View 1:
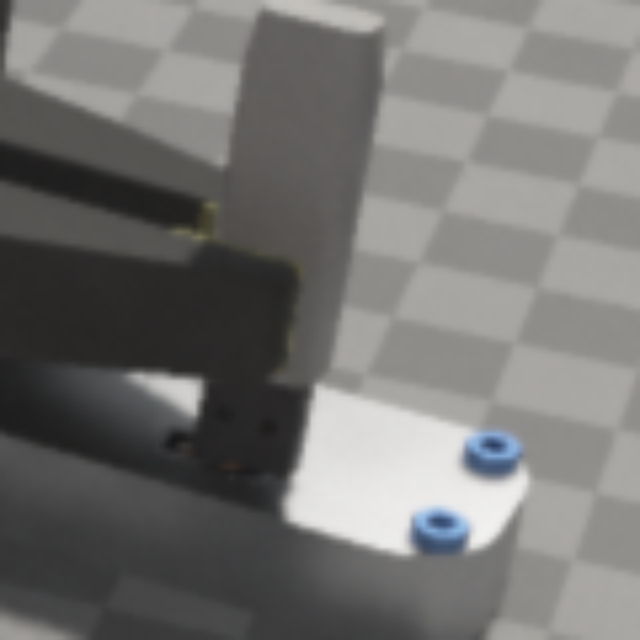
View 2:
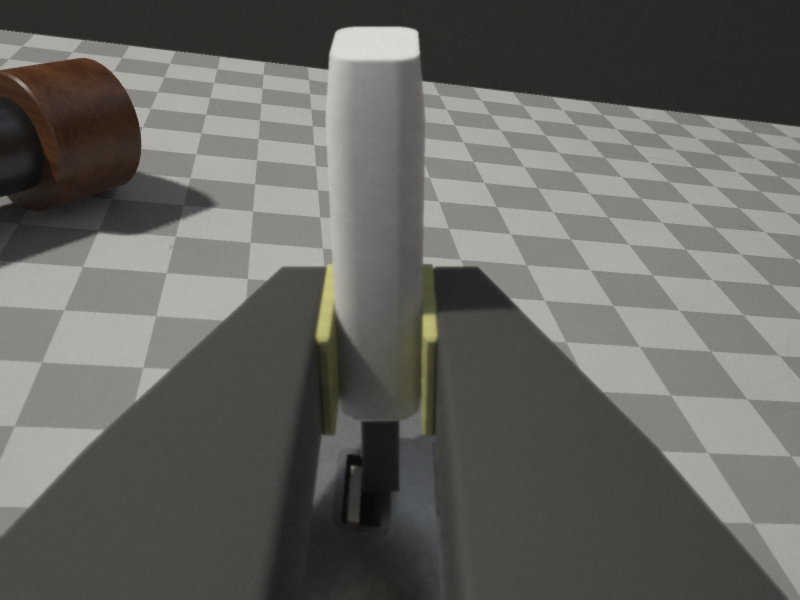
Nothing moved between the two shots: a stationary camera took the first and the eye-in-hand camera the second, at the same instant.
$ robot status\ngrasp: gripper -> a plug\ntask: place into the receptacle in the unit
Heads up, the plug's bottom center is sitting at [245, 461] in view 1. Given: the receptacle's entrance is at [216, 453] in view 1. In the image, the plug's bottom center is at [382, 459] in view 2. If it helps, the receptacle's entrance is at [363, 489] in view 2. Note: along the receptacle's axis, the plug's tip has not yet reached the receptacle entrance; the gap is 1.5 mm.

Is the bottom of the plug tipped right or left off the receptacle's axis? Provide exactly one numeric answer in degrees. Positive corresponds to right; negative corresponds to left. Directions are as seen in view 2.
9
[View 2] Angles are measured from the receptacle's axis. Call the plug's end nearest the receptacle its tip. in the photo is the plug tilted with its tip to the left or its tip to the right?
right
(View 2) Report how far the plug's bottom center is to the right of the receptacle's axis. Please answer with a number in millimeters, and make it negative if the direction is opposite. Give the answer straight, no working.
1.7
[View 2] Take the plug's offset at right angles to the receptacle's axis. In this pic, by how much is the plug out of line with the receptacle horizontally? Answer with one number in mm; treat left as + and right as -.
-1.7 mm
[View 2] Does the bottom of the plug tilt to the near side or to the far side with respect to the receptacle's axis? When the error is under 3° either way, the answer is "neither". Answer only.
neither
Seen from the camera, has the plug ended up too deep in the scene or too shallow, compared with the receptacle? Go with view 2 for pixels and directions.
Too deep
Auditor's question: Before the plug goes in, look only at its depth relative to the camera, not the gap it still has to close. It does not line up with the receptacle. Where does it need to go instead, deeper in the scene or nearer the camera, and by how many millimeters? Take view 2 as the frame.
Nearer the camera, 4.4 mm
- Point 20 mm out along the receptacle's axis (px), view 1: [235, 300]
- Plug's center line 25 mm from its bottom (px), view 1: [281, 254]
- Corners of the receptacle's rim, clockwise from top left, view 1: [174, 429], [273, 458], [258, 477], [158, 448]
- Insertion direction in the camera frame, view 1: [-0.07, 0.82, 0.57]
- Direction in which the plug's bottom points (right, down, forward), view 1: [-0.12, 0.89, 0.44]
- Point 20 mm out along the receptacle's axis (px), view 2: [386, 358]
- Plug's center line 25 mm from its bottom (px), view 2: [379, 292]
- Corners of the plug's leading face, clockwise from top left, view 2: [366, 428], [399, 428], [399, 493], [362, 493]
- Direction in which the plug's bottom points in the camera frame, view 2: [0.00, 0.85, 0.52]
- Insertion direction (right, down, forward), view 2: [-0.15, 0.85, 0.50]
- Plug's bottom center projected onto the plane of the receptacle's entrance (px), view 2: [380, 467]
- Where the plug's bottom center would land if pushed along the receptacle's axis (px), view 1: [243, 472]
